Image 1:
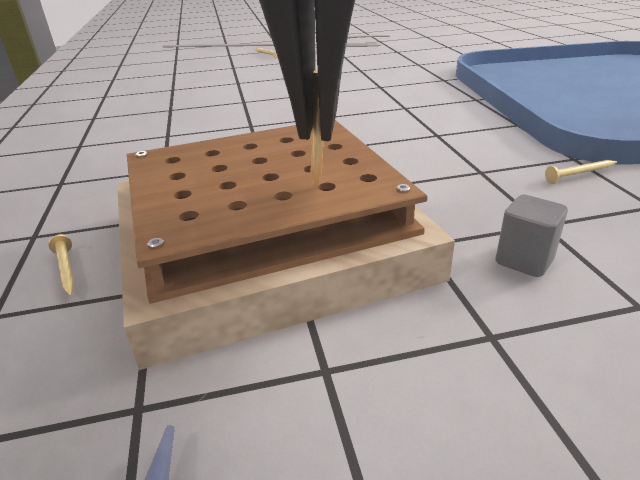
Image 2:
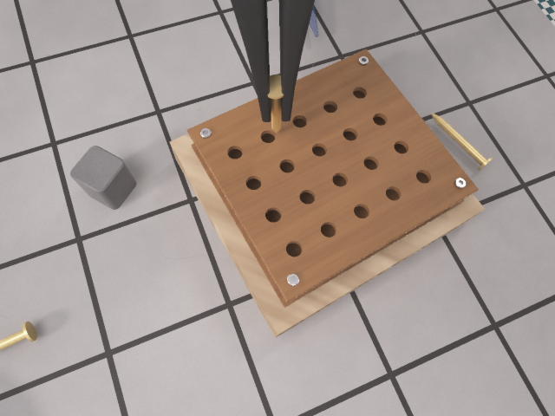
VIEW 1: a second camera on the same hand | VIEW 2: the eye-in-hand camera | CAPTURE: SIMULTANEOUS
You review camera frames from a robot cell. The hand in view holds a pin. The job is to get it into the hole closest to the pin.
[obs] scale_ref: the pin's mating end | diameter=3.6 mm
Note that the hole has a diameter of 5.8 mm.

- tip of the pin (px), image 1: (315, 188)
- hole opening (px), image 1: (326, 186)
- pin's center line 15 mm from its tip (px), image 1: (317, 142)
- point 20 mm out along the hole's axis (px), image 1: (324, 126)
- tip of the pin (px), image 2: (276, 132)
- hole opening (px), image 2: (268, 136)
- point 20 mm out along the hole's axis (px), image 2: (270, 106)
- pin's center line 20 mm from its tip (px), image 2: (276, 109)
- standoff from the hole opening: 0.2 mm
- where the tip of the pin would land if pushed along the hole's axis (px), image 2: (276, 132)
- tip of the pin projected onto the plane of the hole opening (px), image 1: (315, 188)
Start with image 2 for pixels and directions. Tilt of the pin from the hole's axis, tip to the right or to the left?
right
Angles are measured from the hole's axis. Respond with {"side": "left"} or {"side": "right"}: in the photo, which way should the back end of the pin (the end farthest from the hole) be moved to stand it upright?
{"side": "right"}
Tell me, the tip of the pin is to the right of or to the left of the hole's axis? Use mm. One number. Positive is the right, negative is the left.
3.2
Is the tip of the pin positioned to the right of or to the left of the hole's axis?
right
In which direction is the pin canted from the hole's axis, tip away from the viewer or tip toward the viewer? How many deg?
8° away
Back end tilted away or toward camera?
toward
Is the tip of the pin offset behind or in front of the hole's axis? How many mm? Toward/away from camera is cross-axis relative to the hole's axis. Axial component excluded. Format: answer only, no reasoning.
2.1 mm behind
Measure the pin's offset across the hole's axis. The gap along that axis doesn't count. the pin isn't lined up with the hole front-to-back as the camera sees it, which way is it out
back, away from the camera
